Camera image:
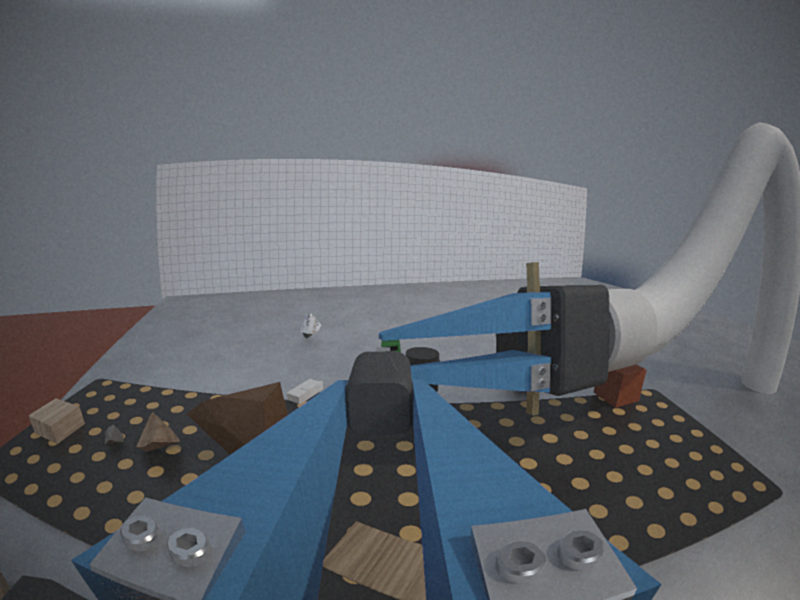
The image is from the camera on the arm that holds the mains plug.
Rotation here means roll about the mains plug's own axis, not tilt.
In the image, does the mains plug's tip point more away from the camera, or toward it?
away
